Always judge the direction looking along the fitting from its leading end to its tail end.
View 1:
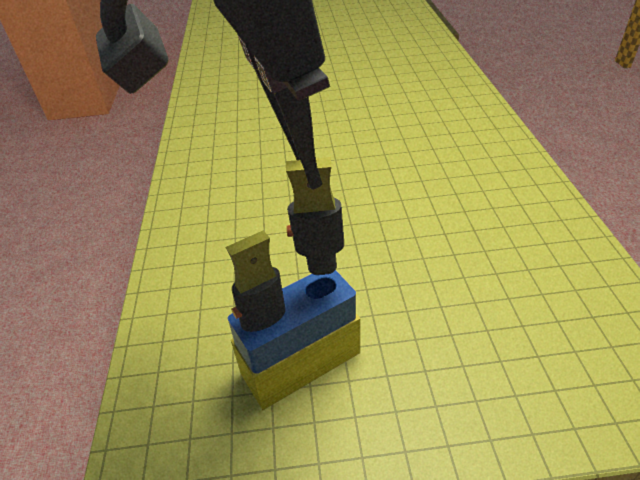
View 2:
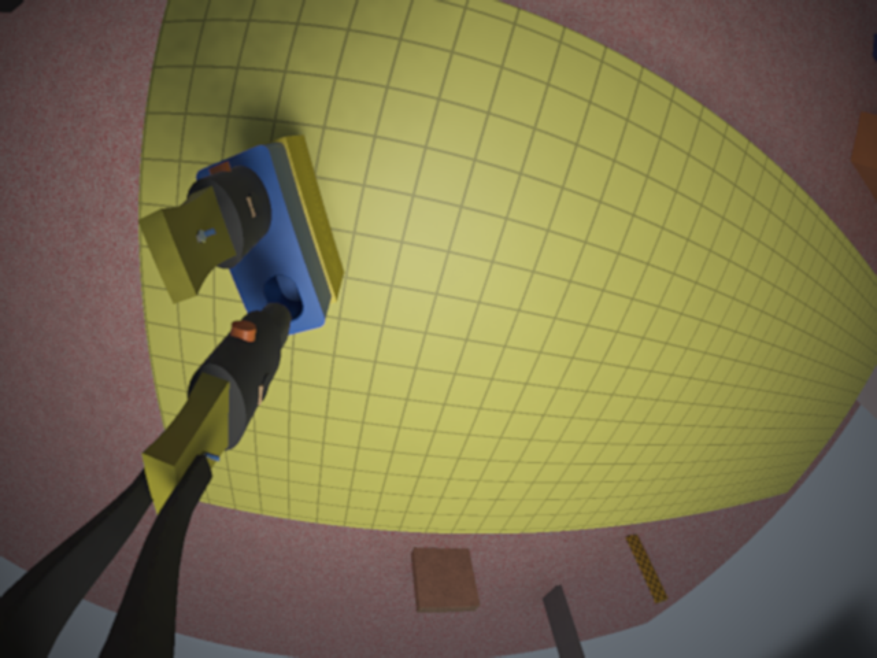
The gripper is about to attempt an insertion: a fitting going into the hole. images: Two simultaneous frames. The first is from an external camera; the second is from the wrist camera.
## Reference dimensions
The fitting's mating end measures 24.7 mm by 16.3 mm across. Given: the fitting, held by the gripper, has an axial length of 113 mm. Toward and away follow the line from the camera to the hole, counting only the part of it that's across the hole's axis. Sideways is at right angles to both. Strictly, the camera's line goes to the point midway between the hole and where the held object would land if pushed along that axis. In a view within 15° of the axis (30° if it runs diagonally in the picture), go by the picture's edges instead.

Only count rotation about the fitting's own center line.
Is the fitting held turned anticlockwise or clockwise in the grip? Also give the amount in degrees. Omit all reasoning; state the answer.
21 deg anticlockwise
